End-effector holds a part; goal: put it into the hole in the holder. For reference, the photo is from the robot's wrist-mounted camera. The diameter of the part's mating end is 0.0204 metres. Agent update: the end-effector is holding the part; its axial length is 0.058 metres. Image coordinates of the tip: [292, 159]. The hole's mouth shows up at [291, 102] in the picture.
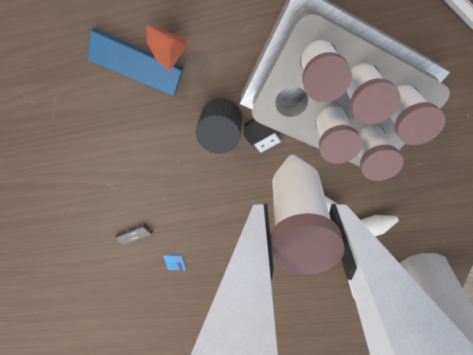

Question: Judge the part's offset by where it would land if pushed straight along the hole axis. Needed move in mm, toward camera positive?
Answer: -3.2 mm

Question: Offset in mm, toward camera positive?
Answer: 3.2 mm

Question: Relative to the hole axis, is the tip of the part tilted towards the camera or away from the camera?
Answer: Away

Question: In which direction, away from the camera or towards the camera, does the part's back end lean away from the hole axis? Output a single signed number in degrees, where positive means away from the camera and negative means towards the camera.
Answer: -4
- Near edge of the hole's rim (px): [289, 86]
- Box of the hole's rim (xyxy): [275, 86, 308, 117]
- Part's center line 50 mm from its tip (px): [304, 234]
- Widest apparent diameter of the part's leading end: 11 px
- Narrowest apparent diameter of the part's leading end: 9 px
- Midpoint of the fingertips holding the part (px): [298, 209]
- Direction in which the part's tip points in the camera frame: [0.06, -0.59, 0.81]
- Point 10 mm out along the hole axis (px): [292, 109]
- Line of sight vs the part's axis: 33°
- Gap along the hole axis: 66.2 mm
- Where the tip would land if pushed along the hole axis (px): [284, 99]
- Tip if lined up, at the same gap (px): [301, 163]
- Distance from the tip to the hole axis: 5.1 mm
